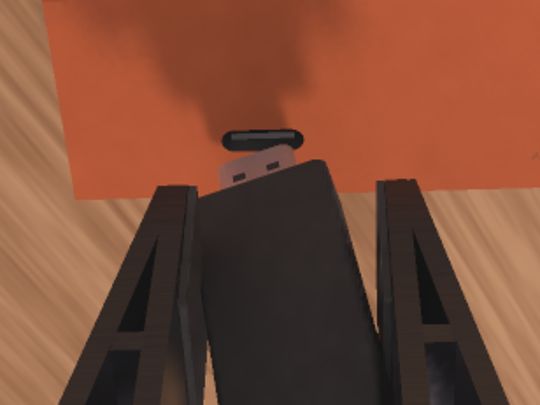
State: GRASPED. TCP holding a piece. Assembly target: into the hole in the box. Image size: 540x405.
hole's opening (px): (262, 140)
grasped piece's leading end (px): (255, 161)
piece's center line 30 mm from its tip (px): (298, 361)
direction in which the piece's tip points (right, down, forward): [-0.15, -0.59, 0.79]
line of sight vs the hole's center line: 39°
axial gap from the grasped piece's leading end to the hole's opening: 1.8 mm
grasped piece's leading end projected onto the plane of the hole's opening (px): (255, 150)
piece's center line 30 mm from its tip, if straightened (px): (248, 375)

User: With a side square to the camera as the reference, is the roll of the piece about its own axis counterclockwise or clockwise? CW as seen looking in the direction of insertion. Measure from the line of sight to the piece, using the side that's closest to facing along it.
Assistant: counterclockwise

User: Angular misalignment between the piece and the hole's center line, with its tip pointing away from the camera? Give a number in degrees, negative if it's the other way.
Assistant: 3

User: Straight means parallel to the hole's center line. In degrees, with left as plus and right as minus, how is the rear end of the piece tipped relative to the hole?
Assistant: -9°

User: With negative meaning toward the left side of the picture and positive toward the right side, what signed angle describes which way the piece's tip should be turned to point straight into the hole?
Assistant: +9°

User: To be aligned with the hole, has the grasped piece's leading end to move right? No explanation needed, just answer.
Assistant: yes

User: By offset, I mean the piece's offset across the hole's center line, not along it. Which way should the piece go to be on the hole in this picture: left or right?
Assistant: right

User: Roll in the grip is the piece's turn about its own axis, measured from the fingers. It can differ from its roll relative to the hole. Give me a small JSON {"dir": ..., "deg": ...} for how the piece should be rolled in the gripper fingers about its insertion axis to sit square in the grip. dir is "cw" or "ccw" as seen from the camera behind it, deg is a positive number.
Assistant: {"dir": "cw", "deg": 15}

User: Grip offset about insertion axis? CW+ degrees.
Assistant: -15°

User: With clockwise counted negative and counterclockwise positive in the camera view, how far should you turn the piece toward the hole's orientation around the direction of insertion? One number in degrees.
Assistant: -14°

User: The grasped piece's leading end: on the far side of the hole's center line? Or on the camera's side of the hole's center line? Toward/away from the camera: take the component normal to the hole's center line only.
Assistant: far side
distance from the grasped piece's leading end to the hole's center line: 1.5 mm
